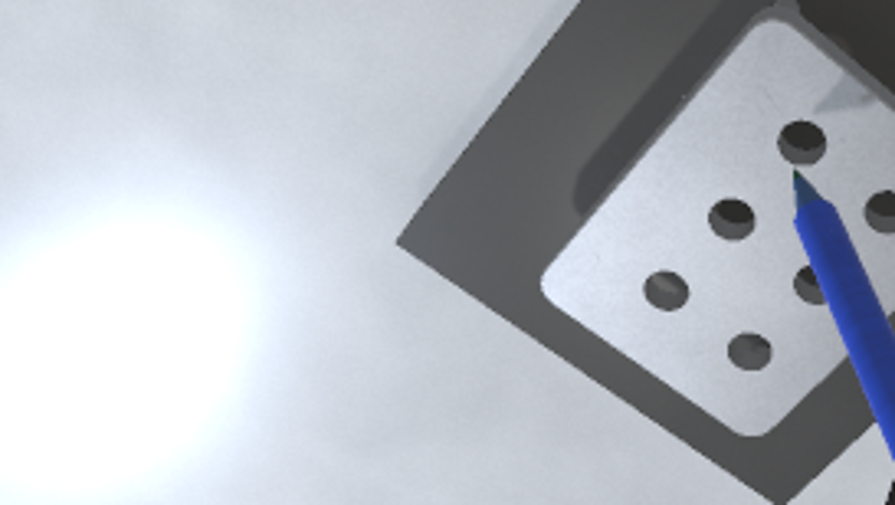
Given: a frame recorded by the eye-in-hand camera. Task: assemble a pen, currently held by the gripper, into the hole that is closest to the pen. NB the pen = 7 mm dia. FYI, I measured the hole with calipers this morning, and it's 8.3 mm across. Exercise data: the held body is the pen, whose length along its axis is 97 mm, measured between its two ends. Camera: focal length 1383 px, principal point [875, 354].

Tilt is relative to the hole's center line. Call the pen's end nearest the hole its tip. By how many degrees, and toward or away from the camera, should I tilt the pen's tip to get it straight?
7.0 degrees, away from the camera.

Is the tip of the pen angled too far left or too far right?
Too far left

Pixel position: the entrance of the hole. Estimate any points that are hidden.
[802, 143]

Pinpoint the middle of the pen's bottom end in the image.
[794, 170]

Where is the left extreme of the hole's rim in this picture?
[777, 138]

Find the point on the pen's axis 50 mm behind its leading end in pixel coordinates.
[886, 377]

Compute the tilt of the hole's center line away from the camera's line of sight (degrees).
24.0°

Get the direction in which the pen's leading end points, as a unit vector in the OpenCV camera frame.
[-0.29, -0.65, 0.70]

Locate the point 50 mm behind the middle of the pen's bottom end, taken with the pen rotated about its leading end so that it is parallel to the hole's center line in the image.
[763, 330]

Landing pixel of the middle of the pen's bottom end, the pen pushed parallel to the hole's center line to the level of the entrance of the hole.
[799, 144]
